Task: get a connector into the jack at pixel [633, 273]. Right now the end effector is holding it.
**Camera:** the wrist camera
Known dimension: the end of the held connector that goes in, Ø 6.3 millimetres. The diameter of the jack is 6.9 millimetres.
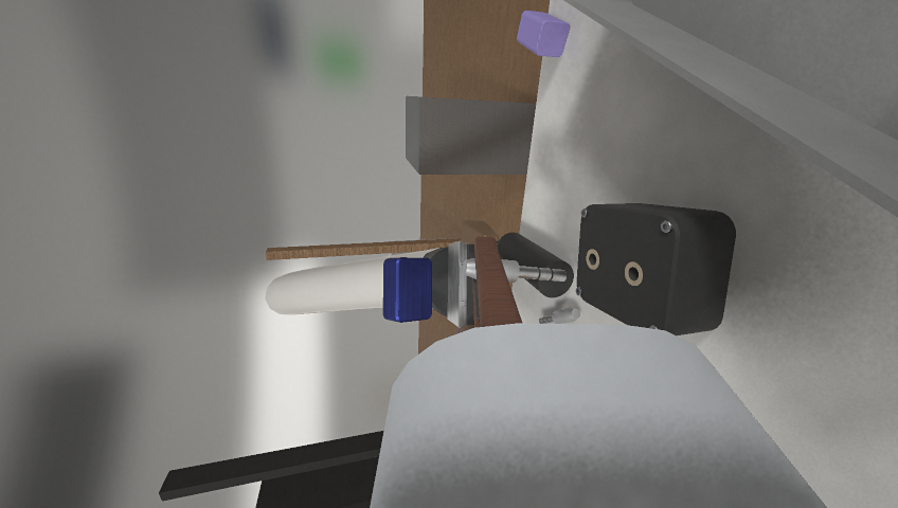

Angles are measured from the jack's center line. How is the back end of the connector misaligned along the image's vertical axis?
Tilted up
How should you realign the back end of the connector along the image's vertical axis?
Tilt it down
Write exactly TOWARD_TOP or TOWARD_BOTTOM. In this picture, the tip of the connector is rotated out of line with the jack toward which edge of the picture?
TOWARD_BOTTOM
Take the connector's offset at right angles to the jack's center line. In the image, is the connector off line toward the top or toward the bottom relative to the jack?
Toward the top
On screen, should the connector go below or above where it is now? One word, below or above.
below
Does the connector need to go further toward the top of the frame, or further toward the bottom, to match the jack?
Further toward the bottom
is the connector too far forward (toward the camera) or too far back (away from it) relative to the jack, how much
too far back, 25.5 mm
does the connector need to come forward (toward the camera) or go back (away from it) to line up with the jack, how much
forward, 25.5 mm
